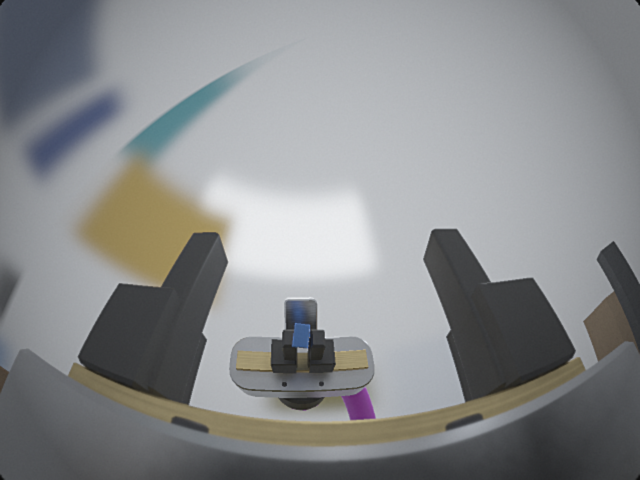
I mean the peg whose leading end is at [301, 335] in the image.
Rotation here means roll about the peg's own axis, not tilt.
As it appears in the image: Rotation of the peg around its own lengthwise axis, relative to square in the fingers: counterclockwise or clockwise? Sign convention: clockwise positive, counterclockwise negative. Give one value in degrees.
8
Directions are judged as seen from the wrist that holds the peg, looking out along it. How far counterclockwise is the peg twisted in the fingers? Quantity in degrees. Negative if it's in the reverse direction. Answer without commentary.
8
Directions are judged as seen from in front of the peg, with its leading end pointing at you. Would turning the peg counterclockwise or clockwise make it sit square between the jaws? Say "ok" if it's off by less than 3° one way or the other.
Counterclockwise
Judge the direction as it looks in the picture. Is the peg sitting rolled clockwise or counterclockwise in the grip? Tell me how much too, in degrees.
Clockwise, 8°
